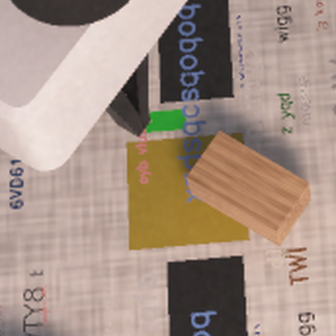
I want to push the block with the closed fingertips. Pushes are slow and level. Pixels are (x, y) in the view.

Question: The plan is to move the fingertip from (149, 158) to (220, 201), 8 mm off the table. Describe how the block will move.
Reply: It slides, and turns counterclockwise by about 10° (seen from above).
